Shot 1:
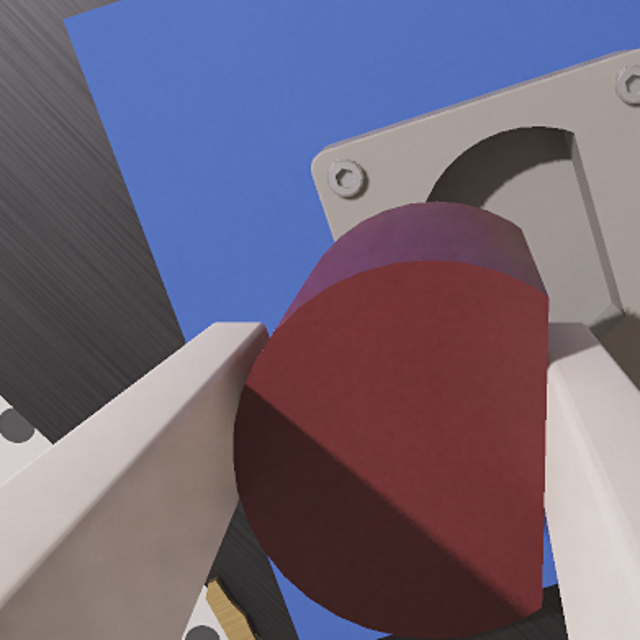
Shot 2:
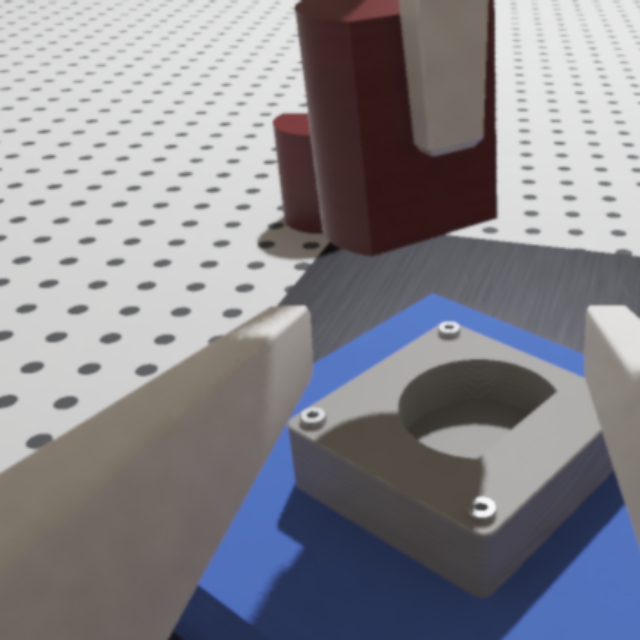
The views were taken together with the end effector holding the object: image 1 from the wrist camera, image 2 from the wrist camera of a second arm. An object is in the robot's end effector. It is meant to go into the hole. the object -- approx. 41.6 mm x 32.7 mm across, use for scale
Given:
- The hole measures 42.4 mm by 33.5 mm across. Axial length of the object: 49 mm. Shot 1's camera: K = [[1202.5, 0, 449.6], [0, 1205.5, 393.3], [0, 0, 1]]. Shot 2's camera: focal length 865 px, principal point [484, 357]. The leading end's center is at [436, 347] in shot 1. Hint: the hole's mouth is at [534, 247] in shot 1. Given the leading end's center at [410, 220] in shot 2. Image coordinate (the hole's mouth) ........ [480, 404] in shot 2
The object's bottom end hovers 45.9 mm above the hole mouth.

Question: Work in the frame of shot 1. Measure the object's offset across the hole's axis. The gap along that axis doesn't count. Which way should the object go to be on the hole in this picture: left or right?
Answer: right
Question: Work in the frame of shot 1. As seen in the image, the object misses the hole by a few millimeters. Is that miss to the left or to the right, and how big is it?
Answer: To the left, 19.1 mm
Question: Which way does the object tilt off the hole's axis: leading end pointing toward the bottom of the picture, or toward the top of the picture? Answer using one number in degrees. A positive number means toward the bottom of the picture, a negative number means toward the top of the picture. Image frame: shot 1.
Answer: -1
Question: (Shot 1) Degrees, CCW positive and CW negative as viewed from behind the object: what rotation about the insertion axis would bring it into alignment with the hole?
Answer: 17°
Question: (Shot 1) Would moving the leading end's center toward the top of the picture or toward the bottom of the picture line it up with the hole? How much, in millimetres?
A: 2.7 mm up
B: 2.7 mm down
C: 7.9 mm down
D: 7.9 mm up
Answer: D
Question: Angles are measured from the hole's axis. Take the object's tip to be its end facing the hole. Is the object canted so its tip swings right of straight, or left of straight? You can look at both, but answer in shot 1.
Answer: Right
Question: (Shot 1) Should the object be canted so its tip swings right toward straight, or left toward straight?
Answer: Left
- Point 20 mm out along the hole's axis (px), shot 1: [548, 264]
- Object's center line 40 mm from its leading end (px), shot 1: [433, 432]
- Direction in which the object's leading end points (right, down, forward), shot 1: [0.00, -0.27, 0.96]
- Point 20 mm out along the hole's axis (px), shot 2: [482, 338]
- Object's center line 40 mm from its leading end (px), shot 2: [398, 46]
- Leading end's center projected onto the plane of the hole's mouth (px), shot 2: [415, 379]
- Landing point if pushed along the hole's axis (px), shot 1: [428, 291]
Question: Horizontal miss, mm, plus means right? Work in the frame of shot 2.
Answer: -17.0 mm
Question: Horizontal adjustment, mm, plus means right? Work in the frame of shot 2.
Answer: 17.0 mm
